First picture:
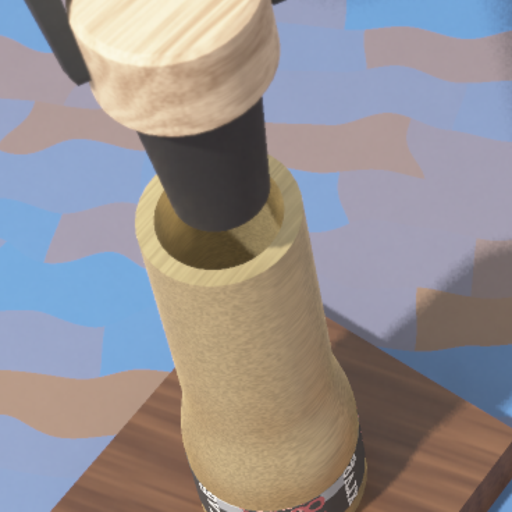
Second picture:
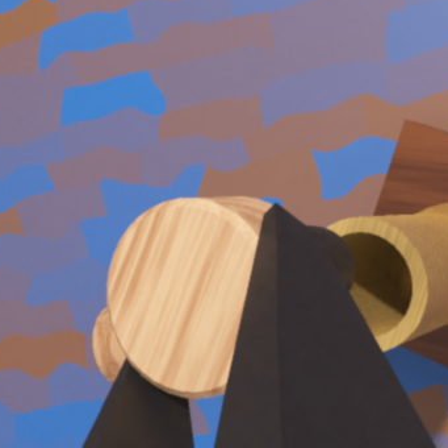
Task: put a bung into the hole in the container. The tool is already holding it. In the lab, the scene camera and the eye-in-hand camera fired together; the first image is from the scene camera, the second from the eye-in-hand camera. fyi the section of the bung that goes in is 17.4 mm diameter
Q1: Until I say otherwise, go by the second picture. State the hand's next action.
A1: Shift the bung 4.3 mm down in the image and 2.4 mm closer to the camera. Then push it straight in.

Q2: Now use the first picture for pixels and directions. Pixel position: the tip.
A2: (220,189)

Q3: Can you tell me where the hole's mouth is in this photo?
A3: (219,214)

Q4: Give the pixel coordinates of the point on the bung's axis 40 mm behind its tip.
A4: (168,1)

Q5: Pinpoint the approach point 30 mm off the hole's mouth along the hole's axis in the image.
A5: (188,88)

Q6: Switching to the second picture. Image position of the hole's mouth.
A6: (361,284)

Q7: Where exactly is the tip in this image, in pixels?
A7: (315,267)

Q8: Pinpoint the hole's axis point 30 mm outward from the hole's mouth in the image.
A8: (289,301)

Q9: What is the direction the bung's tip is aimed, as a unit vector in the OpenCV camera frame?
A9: [0.46, 0.05, 0.89]

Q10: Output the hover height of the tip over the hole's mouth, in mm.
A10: 12.6 mm

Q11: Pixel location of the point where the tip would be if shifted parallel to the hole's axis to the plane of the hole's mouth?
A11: (344,263)

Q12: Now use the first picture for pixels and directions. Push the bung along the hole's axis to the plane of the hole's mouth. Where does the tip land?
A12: (232,240)

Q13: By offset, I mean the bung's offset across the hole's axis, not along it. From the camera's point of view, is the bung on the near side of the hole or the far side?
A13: The near side.

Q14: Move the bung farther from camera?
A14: Yes
